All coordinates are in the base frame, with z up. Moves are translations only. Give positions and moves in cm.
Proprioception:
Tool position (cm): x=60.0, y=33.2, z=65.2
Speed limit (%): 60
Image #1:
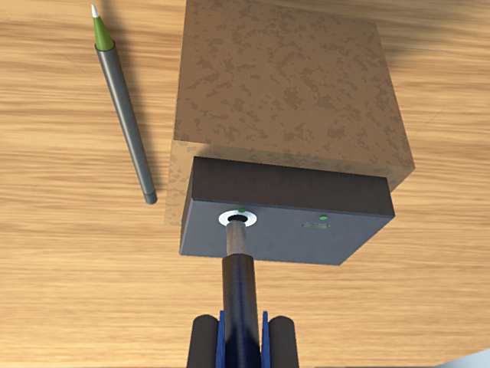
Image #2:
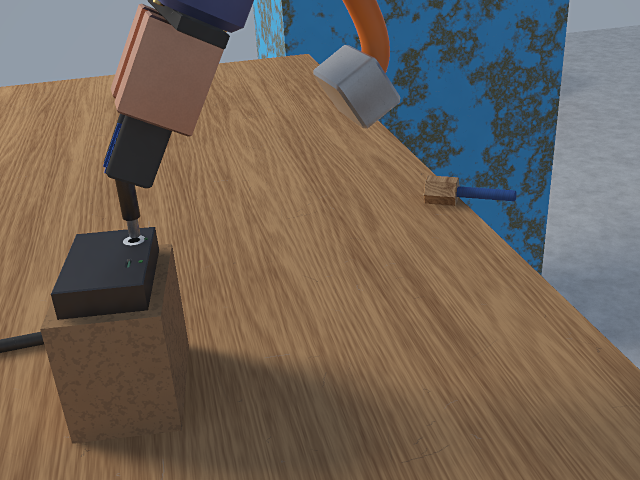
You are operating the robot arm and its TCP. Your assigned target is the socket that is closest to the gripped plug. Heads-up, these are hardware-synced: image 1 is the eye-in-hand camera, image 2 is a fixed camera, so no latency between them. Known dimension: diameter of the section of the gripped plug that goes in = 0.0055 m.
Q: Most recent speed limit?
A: 60%
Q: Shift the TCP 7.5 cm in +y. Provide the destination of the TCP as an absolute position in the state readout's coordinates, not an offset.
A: x=60.0, y=40.7, z=65.2
